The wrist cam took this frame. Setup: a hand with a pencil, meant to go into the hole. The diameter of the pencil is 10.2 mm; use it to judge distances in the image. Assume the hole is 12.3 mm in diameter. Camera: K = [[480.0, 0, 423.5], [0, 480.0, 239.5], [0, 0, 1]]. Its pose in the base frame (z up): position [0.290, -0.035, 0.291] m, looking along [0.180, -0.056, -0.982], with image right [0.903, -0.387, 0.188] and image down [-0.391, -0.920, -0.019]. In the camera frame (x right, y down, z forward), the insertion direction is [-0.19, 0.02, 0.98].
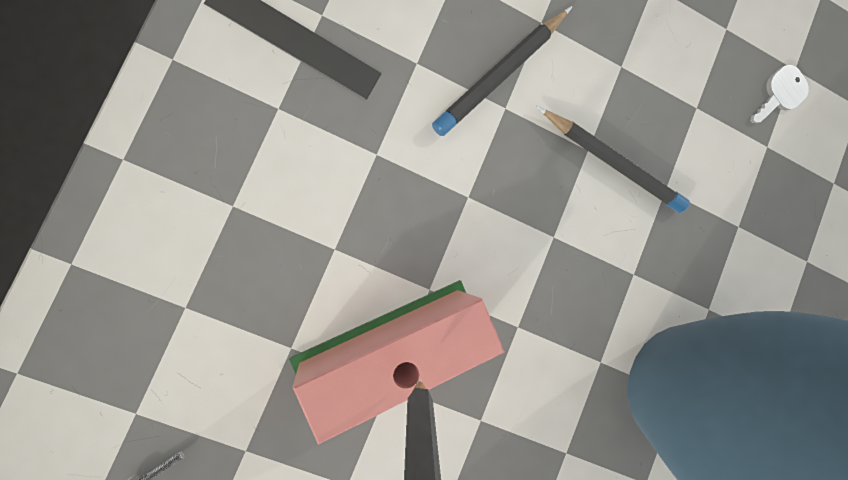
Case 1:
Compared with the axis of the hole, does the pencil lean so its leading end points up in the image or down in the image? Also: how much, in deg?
up, 2 degrees
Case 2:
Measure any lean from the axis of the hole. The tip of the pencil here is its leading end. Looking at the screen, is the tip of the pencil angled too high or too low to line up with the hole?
Too high
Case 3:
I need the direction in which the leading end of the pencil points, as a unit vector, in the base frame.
[0.17, -0.03, -0.98]
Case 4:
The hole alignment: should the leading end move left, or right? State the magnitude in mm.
left, 4.5 mm
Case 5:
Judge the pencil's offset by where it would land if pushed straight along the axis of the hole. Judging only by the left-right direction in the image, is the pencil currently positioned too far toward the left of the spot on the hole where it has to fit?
No
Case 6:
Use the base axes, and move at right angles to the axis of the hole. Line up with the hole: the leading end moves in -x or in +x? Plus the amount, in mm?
-x, 4.2 mm
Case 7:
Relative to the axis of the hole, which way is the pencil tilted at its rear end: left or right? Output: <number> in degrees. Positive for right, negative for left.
-10
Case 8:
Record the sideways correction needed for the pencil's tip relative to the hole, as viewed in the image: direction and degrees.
Left, 10°
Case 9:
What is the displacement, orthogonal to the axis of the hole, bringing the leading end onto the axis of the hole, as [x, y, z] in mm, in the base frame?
[-4.2, 1.6, 0.0]
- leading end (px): (419, 380)
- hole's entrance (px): (406, 375)
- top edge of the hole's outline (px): (406, 362)
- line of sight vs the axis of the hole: 17 degrees
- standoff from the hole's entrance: 10.1 mm
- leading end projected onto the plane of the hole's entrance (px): (415, 374)
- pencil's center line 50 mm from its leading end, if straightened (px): (445, 419)
